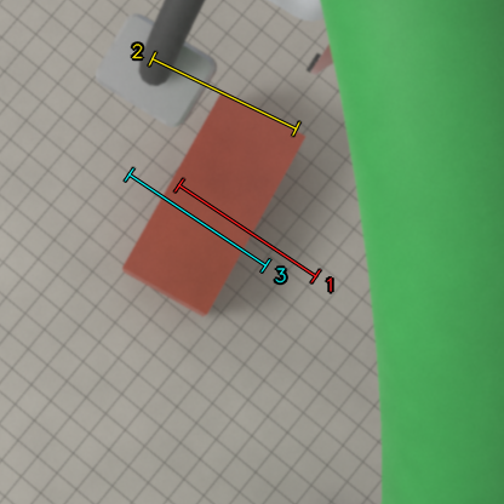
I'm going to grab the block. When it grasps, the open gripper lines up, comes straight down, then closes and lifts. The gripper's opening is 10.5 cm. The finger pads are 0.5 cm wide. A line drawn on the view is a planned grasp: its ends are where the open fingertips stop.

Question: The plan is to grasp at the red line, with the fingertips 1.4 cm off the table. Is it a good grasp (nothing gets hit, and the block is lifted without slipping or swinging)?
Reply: No.
